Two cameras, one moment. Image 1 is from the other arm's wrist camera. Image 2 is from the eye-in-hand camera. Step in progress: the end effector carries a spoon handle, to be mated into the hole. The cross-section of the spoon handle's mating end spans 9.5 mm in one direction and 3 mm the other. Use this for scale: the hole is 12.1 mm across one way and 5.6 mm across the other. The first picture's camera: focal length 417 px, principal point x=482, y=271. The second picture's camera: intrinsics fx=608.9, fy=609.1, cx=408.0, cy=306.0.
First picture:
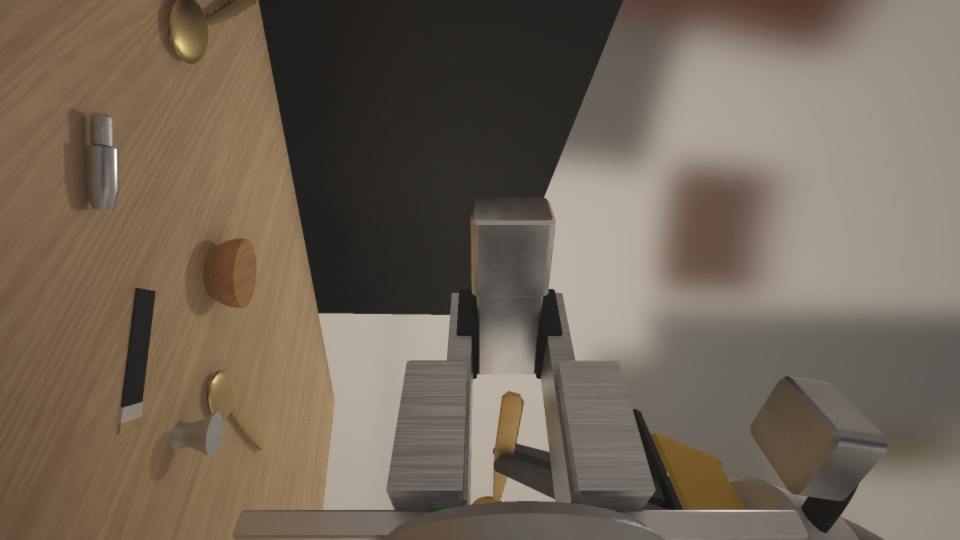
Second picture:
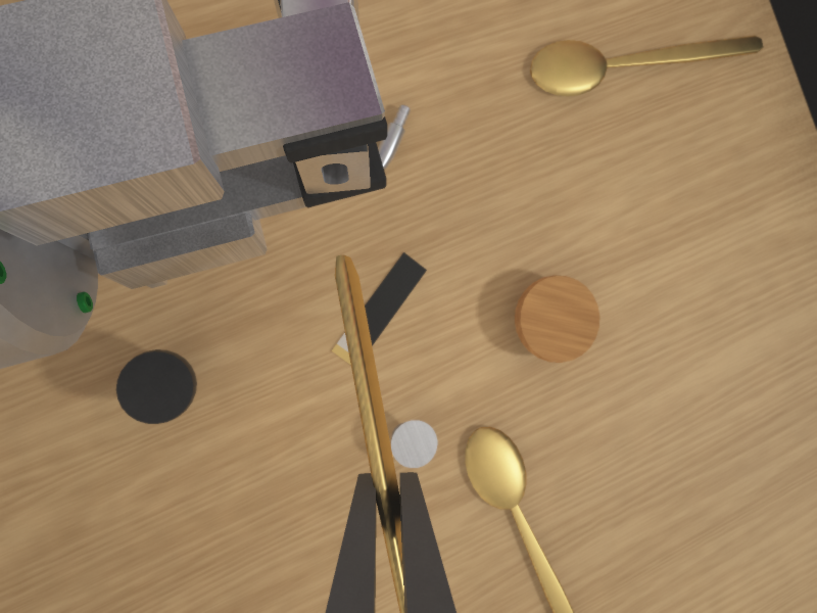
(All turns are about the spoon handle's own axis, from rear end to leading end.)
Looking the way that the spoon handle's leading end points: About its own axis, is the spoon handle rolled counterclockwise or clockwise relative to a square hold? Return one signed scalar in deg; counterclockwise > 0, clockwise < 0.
15.6

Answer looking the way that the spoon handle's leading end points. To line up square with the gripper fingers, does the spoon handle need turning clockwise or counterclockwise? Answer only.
clockwise

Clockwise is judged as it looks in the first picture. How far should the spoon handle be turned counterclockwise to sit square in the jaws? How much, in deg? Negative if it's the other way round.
15.6
